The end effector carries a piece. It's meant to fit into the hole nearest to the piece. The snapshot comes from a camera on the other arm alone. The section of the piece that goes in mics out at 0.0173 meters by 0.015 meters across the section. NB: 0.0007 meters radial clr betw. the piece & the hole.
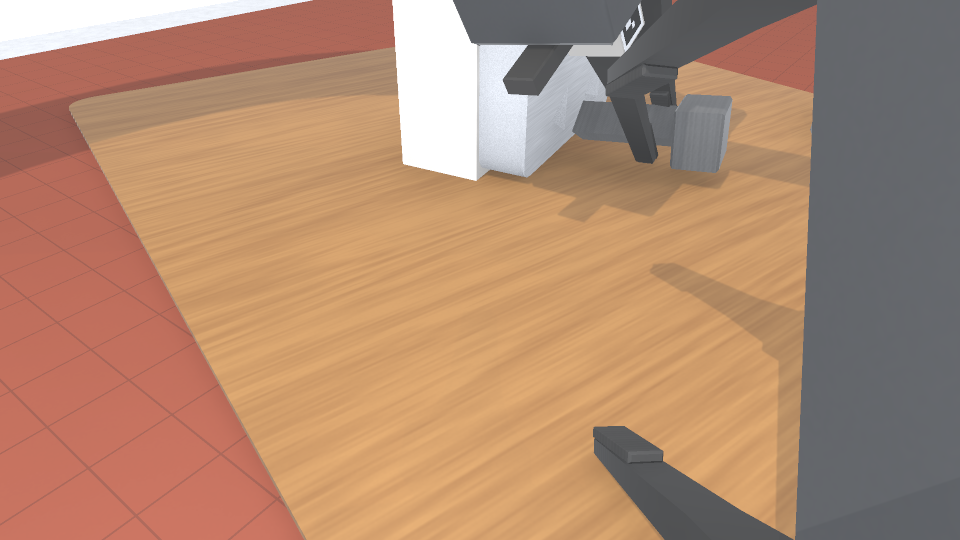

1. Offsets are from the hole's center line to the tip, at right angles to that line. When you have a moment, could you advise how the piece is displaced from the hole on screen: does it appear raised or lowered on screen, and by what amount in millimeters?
Lowered, 3.2 mm
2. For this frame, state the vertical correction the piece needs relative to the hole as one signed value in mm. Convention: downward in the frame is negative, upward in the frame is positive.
+3.2 mm
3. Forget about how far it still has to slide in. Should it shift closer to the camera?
Yes
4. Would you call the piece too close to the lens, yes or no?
No
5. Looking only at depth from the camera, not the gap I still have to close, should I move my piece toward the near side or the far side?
Toward the near side.
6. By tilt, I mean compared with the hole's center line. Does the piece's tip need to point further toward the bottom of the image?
No
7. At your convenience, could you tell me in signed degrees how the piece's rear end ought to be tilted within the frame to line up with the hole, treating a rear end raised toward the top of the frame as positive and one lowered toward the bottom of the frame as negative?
-6°
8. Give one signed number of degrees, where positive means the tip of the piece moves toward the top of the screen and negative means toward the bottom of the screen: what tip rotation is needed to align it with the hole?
6
